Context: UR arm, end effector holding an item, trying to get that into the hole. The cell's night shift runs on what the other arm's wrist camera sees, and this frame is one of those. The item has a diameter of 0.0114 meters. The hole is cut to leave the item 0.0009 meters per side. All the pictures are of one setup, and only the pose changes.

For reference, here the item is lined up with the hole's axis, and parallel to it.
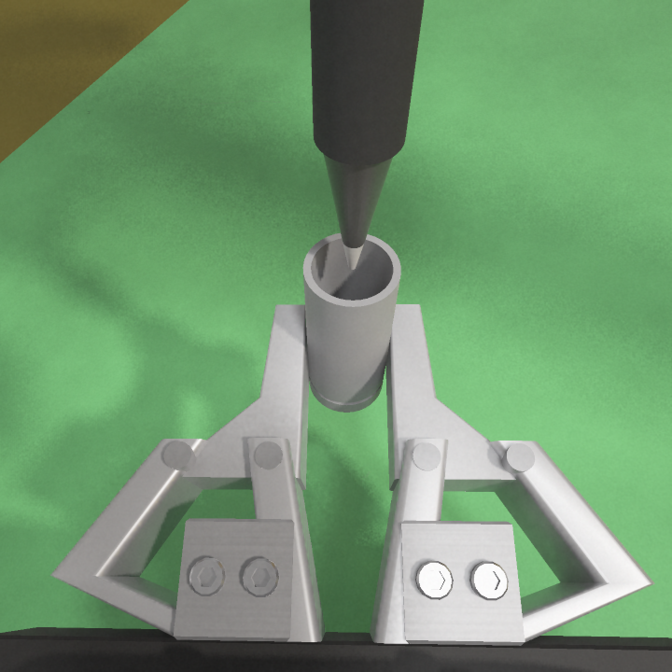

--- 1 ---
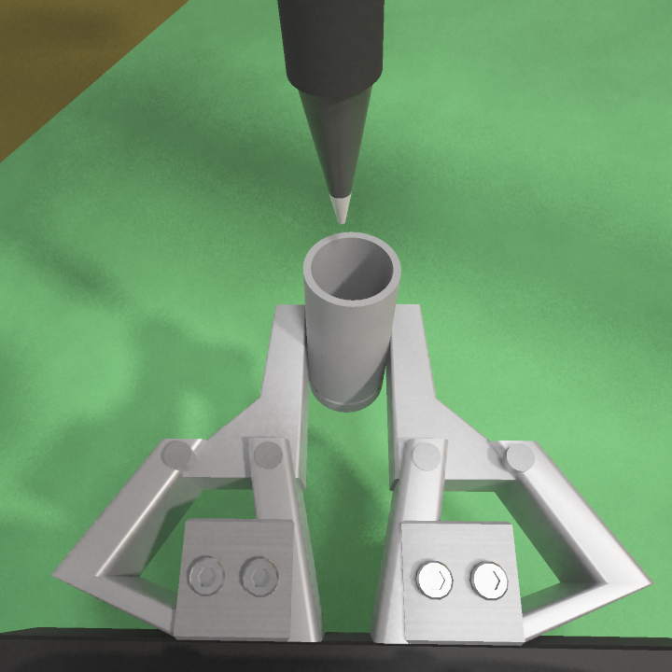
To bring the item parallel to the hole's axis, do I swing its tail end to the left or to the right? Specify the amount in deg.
3 deg right
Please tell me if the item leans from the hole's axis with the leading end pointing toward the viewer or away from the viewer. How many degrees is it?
0 deg
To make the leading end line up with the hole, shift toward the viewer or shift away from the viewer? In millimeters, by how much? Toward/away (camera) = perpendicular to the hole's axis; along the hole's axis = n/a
3.7 mm toward
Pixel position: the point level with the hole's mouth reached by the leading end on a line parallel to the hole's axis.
(340, 249)
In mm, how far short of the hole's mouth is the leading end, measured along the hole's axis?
6.4 mm

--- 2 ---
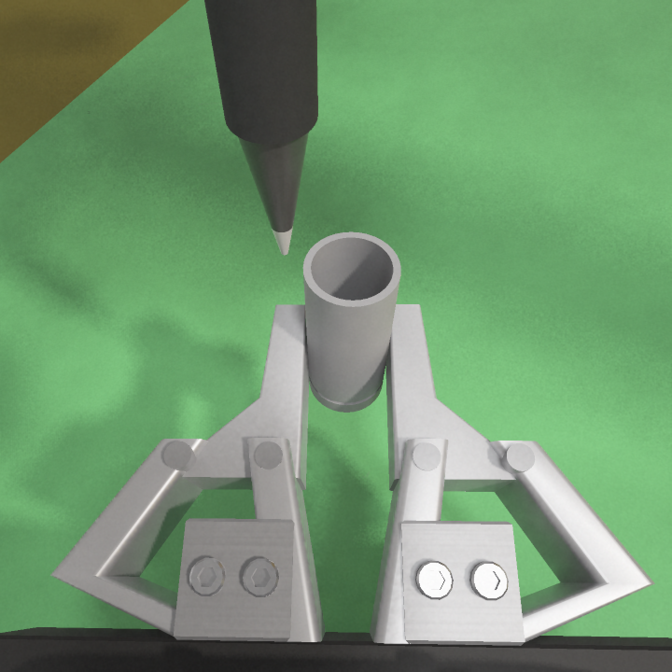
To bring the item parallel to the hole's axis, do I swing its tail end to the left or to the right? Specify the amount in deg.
0 deg
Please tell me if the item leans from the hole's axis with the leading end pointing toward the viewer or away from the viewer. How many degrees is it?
0 deg
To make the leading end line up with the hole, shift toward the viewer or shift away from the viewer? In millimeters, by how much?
1.7 mm toward
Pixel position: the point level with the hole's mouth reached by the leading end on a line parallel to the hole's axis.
(285, 260)
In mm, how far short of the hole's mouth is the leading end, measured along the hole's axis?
1.9 mm

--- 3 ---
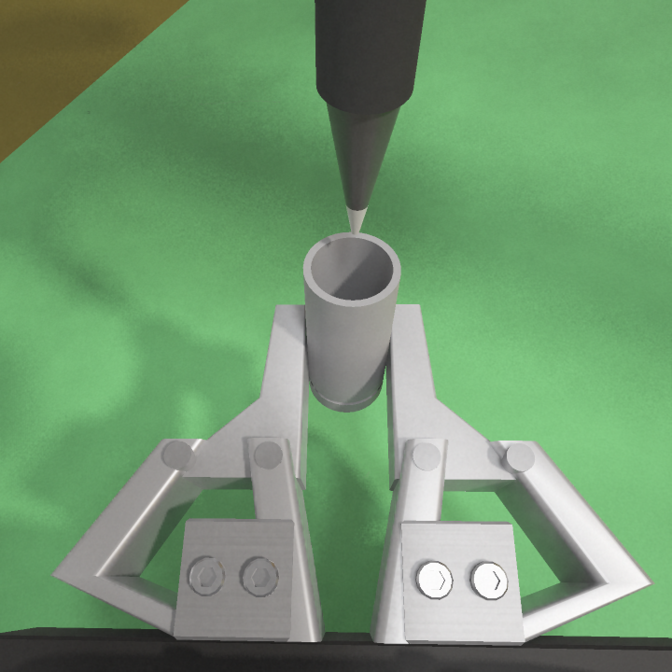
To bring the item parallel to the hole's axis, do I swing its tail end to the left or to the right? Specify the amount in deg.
0 deg
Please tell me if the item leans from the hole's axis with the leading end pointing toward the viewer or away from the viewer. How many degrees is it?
1 deg away
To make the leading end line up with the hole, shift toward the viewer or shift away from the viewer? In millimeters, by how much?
2.1 mm toward
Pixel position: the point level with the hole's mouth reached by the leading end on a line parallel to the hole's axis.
(353, 257)
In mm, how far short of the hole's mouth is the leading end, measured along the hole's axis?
5.8 mm

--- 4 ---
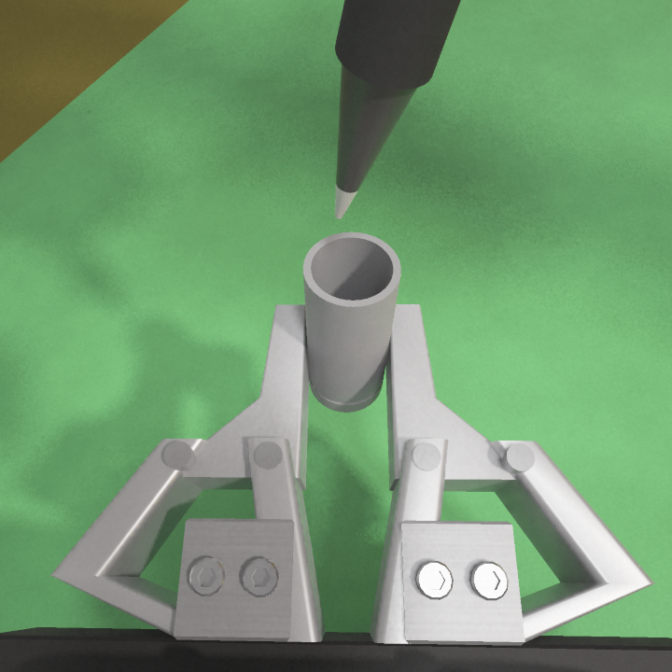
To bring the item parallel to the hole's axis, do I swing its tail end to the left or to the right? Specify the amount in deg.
11 deg left
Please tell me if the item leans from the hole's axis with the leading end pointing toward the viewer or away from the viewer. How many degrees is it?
0 deg
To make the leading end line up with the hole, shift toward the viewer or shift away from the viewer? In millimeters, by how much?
1.6 mm toward
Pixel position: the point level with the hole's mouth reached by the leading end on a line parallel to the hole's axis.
(337, 259)
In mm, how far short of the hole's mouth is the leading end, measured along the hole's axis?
9.6 mm

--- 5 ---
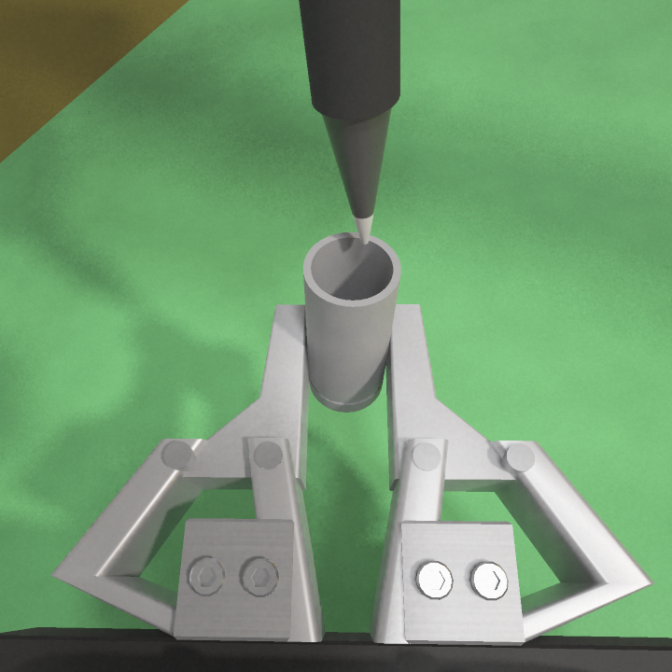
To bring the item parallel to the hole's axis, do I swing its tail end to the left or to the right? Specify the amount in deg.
6 deg right
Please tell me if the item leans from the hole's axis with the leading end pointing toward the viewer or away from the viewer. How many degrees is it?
5 deg toward
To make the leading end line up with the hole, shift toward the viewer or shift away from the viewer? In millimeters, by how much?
4.3 mm toward
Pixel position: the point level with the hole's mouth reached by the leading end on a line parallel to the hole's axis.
(364, 248)
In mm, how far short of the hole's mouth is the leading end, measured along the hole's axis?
1.5 mm

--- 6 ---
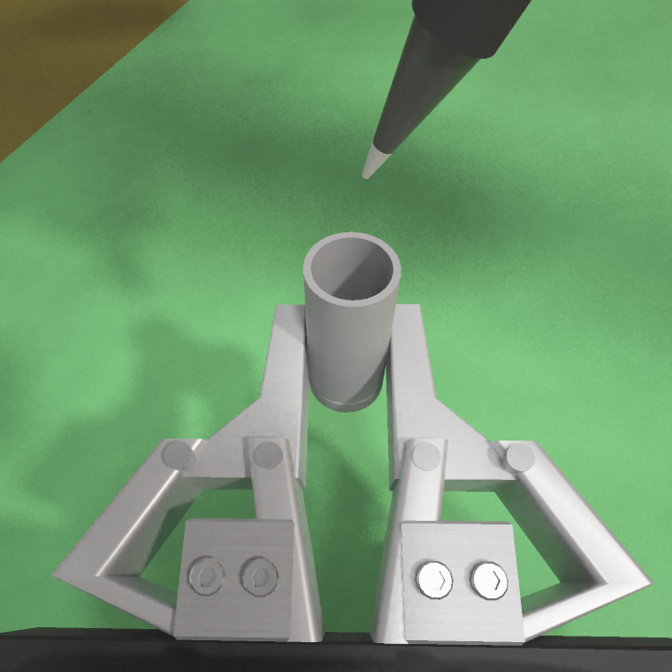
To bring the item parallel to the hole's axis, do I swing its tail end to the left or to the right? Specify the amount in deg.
22 deg left
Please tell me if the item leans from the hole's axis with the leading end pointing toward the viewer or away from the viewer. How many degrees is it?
1 deg away
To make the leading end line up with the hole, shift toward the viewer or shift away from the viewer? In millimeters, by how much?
7.9 mm toward
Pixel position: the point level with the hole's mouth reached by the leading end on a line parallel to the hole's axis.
(361, 232)
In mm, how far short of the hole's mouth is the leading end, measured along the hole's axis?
11.8 mm

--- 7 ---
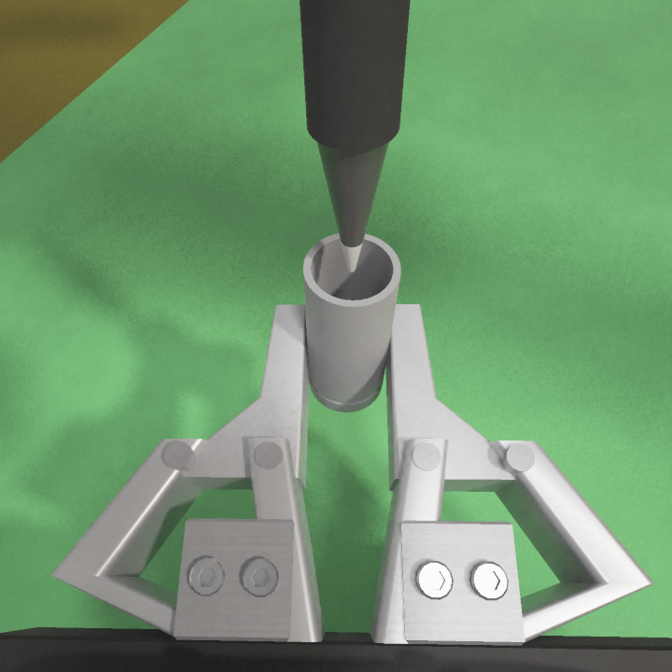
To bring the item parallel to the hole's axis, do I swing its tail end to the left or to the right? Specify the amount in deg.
2 deg right
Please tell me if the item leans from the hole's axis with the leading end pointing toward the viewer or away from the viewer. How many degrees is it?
5 deg toward
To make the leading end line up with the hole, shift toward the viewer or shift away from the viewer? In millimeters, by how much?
1.5 mm away
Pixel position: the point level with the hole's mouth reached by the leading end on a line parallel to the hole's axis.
(351, 274)
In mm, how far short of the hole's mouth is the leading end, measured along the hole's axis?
1.3 mm
